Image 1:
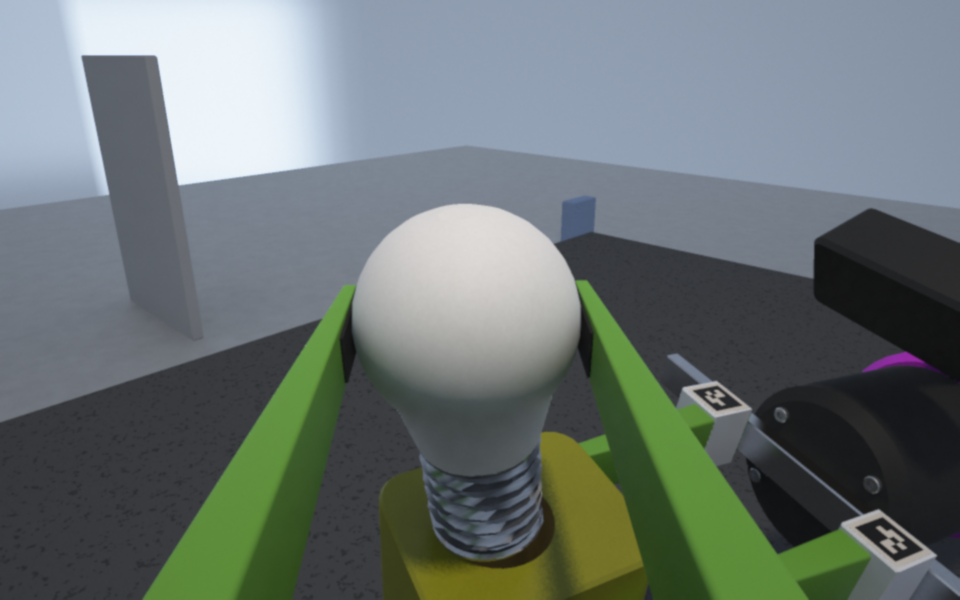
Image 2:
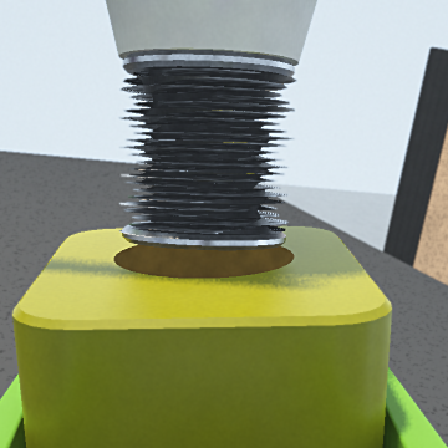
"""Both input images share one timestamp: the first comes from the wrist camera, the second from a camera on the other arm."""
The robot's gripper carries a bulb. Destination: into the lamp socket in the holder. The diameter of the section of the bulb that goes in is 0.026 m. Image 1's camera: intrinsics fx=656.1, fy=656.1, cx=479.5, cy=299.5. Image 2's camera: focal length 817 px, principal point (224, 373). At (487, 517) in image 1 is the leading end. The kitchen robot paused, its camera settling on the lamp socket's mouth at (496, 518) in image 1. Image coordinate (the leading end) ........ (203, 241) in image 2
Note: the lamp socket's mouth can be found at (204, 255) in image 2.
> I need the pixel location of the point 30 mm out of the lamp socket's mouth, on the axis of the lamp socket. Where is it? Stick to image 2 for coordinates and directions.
(200, 40)
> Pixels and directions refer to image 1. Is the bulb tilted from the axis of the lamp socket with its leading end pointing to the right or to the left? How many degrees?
right, 7 deg
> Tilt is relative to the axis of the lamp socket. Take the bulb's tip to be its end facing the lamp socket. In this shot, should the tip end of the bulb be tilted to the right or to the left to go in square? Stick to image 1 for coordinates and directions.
It should be tilted to the left.
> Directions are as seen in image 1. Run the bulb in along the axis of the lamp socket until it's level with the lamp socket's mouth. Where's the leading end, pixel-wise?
(486, 522)
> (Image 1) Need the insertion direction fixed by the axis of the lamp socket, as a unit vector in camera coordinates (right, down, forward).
[-0.04, 0.87, 0.49]
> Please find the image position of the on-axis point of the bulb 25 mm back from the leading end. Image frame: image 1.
(478, 433)
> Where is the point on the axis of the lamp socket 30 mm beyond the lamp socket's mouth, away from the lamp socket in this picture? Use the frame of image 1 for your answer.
(504, 417)
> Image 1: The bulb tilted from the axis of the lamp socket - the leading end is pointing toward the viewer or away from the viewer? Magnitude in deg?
away, 1 deg
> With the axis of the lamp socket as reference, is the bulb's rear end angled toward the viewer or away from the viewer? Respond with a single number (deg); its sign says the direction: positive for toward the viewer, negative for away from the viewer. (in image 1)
1
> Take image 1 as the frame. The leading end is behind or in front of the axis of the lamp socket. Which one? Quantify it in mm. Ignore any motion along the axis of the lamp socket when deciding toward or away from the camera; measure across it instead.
in front, 1.2 mm
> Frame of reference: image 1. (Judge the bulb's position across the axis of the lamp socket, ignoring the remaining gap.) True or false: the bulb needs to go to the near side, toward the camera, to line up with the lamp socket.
False
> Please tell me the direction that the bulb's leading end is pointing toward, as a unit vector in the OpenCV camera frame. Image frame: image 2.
[-0.03, 0.97, 0.25]
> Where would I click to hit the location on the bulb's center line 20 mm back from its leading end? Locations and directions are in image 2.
(207, 104)
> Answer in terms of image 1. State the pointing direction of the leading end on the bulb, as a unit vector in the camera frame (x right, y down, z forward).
[0.08, 0.86, 0.50]
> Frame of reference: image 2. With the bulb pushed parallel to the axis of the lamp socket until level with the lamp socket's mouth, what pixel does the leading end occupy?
(204, 252)
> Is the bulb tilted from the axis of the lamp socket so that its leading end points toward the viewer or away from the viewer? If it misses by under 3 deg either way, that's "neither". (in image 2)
toward
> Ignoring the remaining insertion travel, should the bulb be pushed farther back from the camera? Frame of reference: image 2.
No.
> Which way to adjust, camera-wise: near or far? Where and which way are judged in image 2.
Near.
